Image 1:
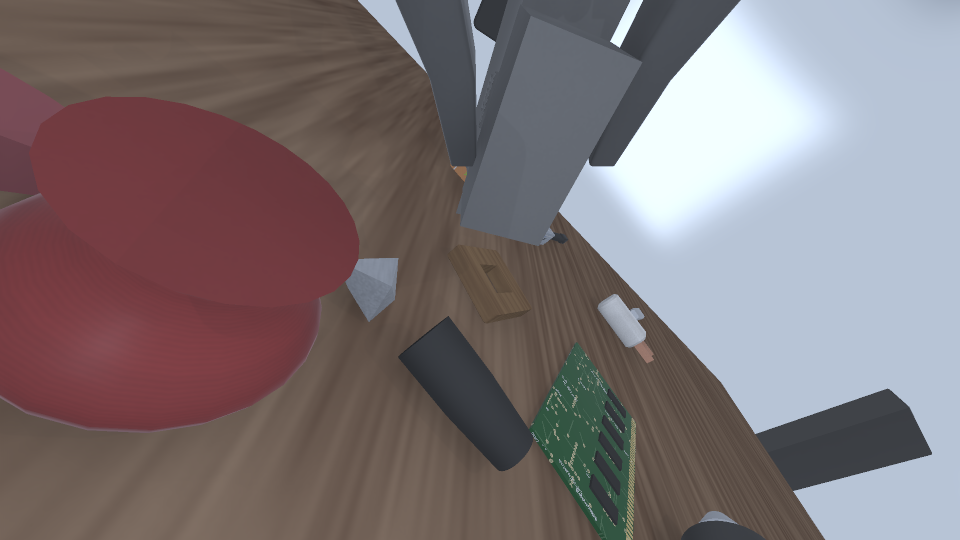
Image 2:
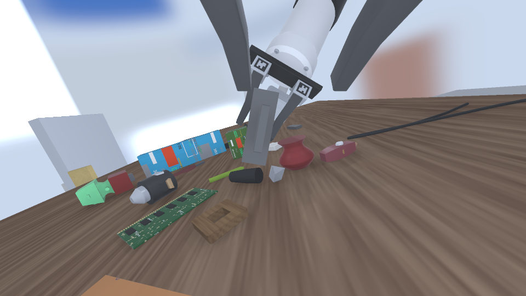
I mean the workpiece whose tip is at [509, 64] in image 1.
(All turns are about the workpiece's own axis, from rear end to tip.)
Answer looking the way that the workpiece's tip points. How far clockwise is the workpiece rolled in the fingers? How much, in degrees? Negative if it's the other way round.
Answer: +18
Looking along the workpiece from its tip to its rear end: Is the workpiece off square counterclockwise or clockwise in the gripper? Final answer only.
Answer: counterclockwise
